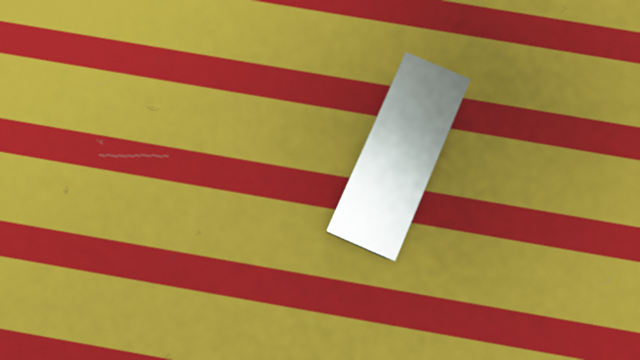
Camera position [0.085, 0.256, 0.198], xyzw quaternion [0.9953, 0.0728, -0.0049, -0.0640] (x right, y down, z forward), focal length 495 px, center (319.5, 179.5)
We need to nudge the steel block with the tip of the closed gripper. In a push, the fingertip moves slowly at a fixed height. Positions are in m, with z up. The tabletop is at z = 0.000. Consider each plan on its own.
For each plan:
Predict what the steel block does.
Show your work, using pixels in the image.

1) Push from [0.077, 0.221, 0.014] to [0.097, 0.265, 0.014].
Center of mass: [395, 159]
Path: [283, 337] to [354, 225]
The line of the push goes through the center of mass.
That leaves almost no lever to turn it.
Answer: It slides along with almost no turn.

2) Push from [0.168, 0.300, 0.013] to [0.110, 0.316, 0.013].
Center of mass: [395, 159]
Path: [554, 160] to [407, 98]
Looking along the push, its line passes 0.024 m right of the center of mass.
Pushing on the right turns it counterclockwise.
Answer: It slides, and turns counterclockwise by about 40° (seen from above).

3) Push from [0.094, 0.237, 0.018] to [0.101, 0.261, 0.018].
Center of mass: [395, 159]
Path: [336, 300] to [364, 236]
The line of the push goes through the center of mass.
That leaves almost no lever to turn it.
Answer: It slides along with almost no turn.
